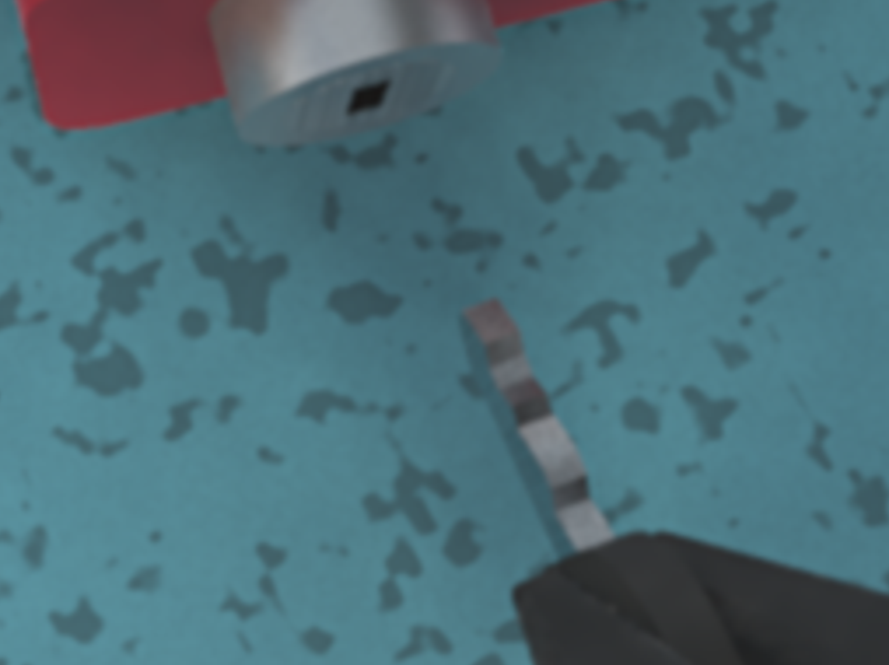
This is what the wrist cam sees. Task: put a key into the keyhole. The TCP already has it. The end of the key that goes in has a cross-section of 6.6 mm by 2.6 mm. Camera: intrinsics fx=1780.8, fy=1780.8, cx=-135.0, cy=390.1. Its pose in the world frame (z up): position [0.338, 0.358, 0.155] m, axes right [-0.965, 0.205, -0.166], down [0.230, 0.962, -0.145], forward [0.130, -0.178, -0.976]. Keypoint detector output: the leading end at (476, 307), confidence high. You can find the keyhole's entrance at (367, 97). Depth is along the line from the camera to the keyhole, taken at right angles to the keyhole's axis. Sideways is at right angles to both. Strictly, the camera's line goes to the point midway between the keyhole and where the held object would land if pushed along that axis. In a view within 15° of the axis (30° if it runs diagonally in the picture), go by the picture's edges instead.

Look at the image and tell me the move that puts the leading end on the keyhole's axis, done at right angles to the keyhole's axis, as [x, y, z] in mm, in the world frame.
[3.3, 0.0, -0.3]
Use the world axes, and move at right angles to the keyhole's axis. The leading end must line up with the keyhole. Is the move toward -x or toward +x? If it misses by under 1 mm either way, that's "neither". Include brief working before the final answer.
Move to the right ≈ -3.3 mm, along [-0.98, 0.00, 0.19]
Move away from the viewer ≈ -0.3 mm, along [-0.19, 0.00, -0.98]
x: -3.3 × -0.98 + -0.3 × -0.19 = 3.3 mm
=> +x
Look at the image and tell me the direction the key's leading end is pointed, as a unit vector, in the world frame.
[0.14, -0.99, -0.04]
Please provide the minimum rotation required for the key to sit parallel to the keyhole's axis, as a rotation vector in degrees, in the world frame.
[-2, 0, -8]
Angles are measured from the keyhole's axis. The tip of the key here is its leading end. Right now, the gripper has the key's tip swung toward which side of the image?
Left
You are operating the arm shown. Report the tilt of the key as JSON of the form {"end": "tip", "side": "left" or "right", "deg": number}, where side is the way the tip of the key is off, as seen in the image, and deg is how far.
{"end": "tip", "side": "left", "deg": 9}
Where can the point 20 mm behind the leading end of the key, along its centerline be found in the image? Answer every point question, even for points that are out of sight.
(598, 571)
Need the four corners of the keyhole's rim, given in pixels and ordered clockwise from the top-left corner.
(353, 87), (392, 77), (381, 106), (344, 115)
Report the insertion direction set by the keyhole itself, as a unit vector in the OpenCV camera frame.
[-0.21, -0.96, 0.18]
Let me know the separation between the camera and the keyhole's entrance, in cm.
13.7 cm
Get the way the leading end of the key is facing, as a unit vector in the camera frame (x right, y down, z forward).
[-0.33, -0.91, 0.24]
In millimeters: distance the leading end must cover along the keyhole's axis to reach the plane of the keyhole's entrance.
17.0 mm
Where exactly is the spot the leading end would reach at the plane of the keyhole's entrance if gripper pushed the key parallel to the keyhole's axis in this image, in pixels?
(414, 84)
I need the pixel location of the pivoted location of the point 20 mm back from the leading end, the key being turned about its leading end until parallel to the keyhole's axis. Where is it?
(554, 584)
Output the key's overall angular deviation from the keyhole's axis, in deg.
9°
